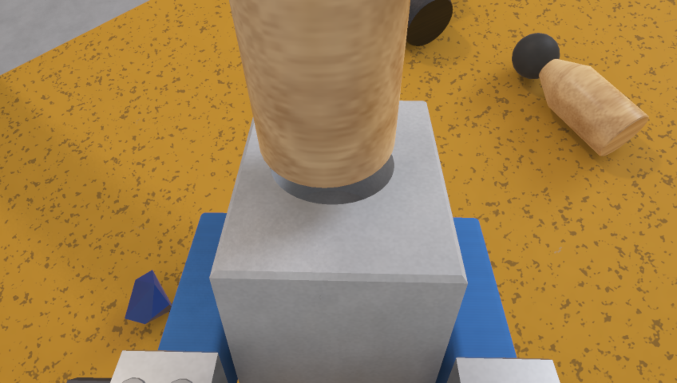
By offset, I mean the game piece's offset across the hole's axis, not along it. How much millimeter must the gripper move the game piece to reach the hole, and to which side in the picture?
1 mm to the right
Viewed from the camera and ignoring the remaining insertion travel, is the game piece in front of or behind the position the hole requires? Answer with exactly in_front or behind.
in_front
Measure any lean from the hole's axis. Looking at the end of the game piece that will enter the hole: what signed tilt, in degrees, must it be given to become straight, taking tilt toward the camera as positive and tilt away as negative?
8°
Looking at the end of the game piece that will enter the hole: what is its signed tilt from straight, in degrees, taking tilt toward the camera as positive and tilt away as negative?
-8°
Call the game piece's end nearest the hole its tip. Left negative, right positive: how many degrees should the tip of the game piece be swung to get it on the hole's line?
-2°
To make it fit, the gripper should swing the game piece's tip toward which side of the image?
Left
